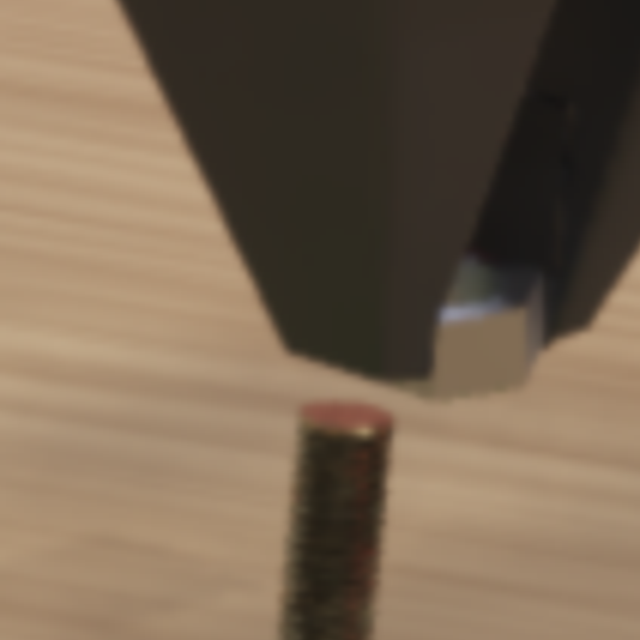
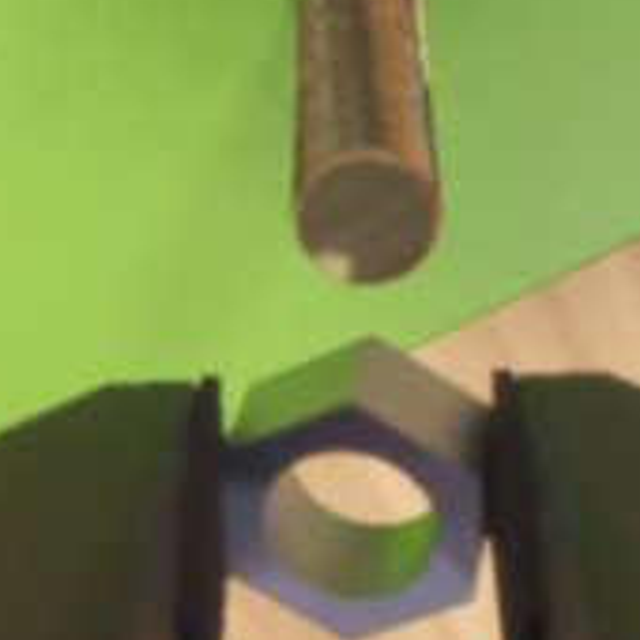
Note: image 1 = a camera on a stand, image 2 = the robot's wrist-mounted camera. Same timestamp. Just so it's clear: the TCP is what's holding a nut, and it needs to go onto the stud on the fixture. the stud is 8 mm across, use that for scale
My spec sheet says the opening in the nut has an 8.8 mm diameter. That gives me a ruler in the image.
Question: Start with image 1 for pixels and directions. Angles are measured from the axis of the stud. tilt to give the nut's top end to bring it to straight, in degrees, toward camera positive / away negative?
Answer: -8°

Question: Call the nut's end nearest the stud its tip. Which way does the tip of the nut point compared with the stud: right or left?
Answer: Right

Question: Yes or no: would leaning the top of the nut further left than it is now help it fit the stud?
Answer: no

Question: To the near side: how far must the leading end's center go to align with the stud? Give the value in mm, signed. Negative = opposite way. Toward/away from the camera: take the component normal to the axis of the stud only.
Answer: -6.2

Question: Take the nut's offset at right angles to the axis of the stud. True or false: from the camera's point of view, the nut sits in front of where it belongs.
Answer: True

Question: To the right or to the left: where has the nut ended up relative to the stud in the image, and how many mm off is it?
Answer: To the right, 7.8 mm
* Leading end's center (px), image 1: (452, 364)
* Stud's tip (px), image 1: (346, 413)
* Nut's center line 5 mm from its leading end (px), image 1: (451, 305)
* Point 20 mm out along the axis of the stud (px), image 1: (370, 170)
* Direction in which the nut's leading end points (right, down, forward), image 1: [-0.03, 0.93, 0.36]
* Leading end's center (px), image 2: (371, 454)
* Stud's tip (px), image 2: (367, 222)
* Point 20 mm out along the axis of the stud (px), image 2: (374, 428)
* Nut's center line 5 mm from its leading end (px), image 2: (355, 508)
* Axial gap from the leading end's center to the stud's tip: 6.7 mm
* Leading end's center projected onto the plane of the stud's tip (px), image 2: (369, 388)
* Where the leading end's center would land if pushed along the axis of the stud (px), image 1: (444, 446)
